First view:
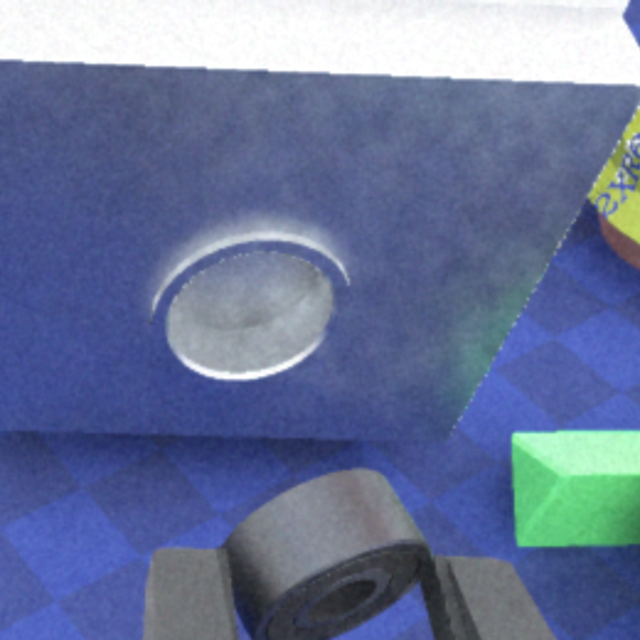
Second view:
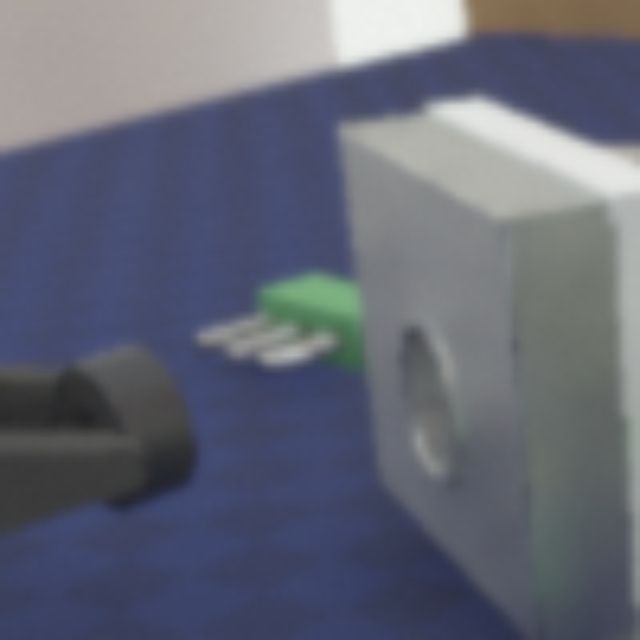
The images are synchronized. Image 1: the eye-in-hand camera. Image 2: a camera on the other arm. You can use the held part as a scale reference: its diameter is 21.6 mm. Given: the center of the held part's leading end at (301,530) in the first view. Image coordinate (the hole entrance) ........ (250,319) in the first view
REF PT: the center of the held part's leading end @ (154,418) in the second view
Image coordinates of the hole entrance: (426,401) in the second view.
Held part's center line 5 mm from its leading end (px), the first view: (321,565)
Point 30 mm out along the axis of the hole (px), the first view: (278,490)
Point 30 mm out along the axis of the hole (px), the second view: (229,440)
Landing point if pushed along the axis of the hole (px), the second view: (422,367)
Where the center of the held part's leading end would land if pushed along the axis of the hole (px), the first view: (258,289)

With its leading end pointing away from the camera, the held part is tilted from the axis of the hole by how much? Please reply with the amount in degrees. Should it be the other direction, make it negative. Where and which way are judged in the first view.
-9

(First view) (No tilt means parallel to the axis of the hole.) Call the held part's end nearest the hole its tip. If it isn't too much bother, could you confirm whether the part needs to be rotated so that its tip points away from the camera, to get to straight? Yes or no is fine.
Yes

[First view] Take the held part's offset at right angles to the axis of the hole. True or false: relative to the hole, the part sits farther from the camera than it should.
False

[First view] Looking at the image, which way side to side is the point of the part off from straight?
Left

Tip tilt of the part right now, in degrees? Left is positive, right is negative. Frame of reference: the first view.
+18°

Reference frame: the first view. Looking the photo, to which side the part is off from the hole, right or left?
Right
